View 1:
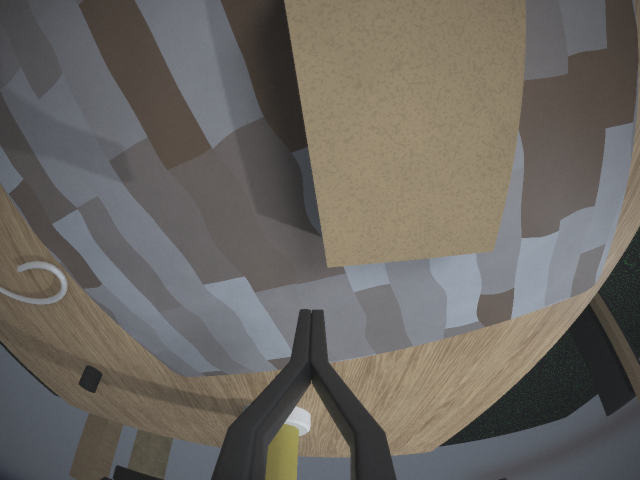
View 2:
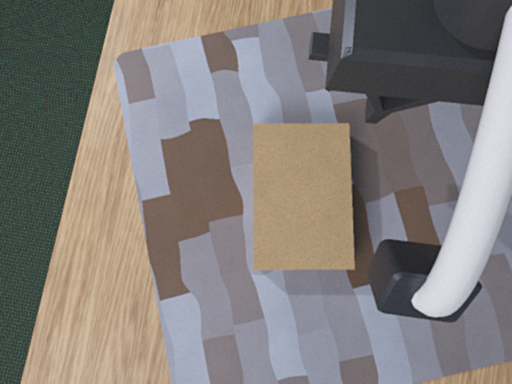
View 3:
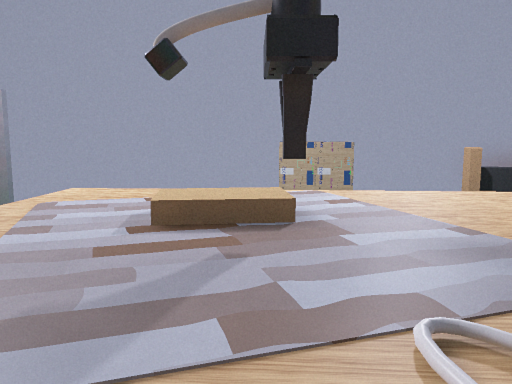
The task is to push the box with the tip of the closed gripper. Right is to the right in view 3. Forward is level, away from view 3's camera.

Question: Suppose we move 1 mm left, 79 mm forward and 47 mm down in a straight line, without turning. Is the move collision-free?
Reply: No.
